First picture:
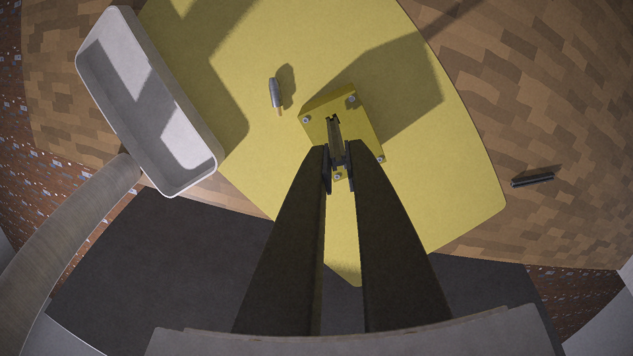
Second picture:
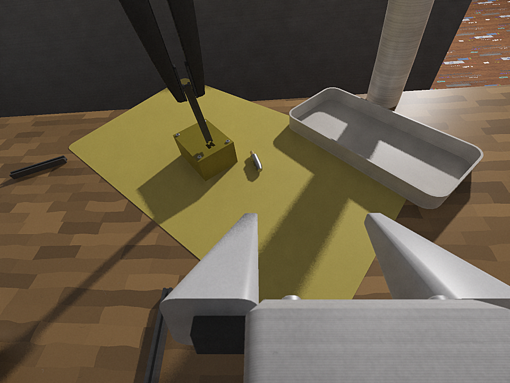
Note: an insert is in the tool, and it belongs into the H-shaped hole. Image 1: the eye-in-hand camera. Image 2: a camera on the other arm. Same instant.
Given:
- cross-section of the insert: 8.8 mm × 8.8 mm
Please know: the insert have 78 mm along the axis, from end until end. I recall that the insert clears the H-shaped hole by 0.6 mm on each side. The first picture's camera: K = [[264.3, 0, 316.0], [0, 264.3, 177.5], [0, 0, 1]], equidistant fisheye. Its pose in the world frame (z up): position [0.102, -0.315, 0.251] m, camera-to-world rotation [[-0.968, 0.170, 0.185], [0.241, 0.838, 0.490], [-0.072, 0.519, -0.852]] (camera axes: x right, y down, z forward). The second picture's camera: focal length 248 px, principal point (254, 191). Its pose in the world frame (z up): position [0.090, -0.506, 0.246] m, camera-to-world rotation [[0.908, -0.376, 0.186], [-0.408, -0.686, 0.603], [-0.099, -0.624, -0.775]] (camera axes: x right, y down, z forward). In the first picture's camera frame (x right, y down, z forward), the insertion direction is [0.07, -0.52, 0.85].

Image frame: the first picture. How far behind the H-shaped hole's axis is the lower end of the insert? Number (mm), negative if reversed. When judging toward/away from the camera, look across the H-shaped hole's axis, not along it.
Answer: -1.0
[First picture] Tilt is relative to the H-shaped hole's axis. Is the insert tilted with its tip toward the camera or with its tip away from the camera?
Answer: It's tilted 3° with its tip away from the camera.
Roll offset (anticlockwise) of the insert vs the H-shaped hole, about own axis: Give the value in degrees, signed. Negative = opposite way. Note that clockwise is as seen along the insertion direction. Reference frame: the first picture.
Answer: -16
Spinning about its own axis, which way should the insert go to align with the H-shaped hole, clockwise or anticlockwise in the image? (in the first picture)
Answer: It should go anticlockwise.
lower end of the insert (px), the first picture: (332, 122)
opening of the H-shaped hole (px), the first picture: (333, 120)
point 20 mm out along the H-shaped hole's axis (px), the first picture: (332, 128)
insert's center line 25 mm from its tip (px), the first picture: (334, 132)
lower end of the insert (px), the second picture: (209, 140)
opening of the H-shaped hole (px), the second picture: (210, 145)
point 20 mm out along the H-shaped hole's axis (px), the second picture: (206, 132)
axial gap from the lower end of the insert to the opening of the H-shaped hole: 8.4 mm
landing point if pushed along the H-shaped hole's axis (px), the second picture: (210, 145)
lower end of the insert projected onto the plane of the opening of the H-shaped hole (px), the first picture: (332, 119)
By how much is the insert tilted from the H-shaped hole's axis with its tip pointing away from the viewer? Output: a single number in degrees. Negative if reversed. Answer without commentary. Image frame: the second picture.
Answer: 2
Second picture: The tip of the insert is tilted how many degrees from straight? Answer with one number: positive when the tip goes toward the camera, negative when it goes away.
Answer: -2°
